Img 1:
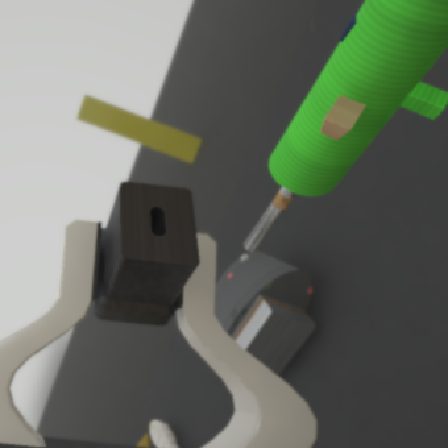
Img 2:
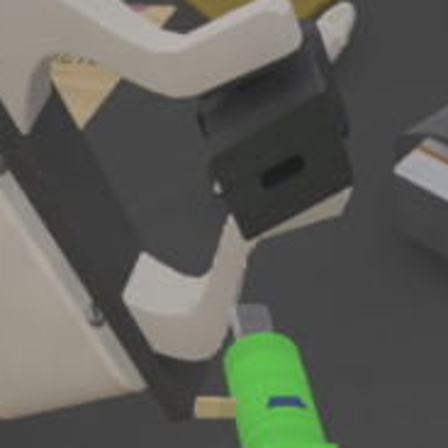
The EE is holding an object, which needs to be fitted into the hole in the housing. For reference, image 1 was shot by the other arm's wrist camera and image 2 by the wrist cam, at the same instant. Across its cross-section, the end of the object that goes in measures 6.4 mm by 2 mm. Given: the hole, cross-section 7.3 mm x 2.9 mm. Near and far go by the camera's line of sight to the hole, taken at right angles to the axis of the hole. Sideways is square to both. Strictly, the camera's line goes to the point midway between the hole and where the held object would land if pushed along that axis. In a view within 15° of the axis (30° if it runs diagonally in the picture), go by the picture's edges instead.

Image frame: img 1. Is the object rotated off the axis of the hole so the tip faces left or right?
Right
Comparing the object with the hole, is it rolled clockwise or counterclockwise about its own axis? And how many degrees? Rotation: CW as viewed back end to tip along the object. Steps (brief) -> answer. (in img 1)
Across its tip, its midline runs from (249, 236) to (260, 242)
Matched to the hole, that would run from (248, 238) to (260, 240)
So it's rolled about 33° clockwise
=> Clockwise, 33°
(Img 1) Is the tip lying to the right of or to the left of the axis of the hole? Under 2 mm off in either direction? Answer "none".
Right
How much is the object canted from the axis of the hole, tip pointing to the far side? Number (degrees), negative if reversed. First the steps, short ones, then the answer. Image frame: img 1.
If it were straight, the object would be seen about 46° from end-on
It's seen about 50° from end-on
Its back end leans 50 - 46 = 4° to the far side, so its tip points to the near side
=> -4
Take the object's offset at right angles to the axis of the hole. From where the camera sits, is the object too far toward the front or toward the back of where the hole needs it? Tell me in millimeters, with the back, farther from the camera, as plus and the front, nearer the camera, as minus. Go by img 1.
-4.8 mm
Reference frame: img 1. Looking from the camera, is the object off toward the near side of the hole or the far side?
Near side
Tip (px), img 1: (254, 239)
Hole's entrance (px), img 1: (158, 221)
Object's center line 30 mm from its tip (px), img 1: (383, 55)
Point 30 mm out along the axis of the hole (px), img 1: (221, 85)
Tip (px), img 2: (247, 310)
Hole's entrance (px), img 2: (282, 171)
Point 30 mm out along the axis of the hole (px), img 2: (301, 277)
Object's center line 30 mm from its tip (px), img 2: (277, 421)
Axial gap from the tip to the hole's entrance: 12.0 mm
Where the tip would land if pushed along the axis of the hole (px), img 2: (243, 270)
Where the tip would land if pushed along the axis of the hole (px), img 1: (223, 278)
